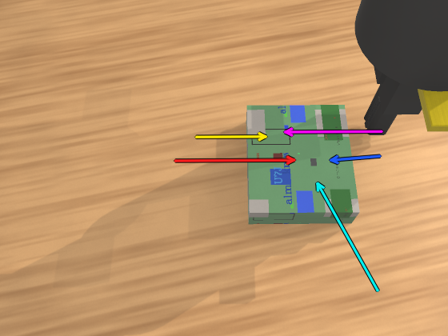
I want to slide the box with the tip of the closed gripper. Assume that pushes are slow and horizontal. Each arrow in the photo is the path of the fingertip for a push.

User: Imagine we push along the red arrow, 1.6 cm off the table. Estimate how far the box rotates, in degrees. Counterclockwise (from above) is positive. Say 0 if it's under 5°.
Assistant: 0
